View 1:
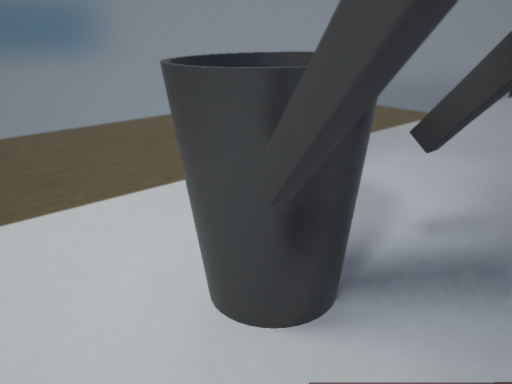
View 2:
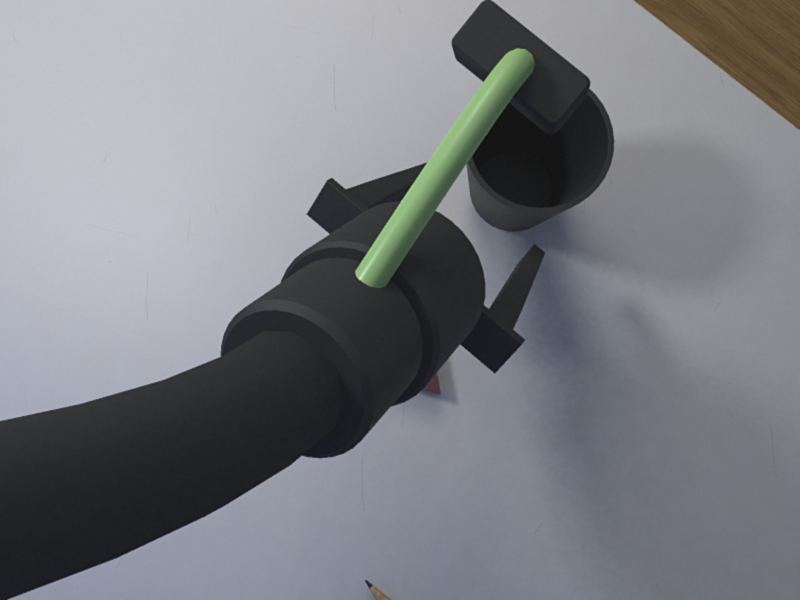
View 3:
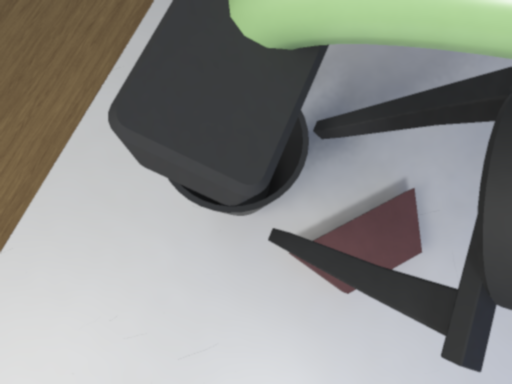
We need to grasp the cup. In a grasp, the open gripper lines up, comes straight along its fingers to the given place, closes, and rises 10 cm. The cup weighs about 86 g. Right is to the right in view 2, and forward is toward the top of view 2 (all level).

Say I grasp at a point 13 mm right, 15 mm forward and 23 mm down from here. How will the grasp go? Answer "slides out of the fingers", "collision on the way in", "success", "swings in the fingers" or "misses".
slides out of the fingers
